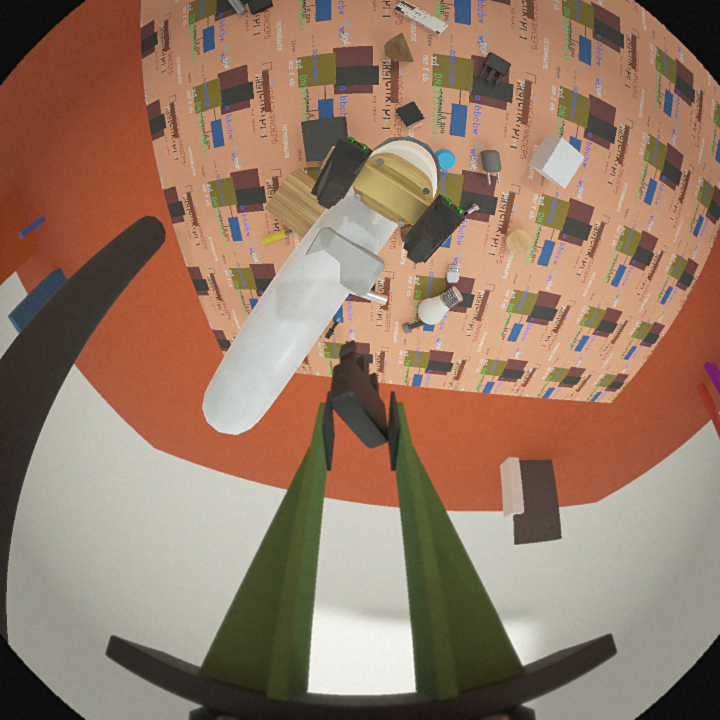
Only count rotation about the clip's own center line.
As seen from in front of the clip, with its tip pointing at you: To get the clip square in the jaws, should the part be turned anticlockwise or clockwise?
Anticlockwise

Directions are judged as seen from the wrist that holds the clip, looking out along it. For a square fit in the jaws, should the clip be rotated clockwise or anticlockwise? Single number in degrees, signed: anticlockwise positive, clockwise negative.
-30

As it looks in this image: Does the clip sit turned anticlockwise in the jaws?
Yes

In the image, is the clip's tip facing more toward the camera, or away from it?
Away
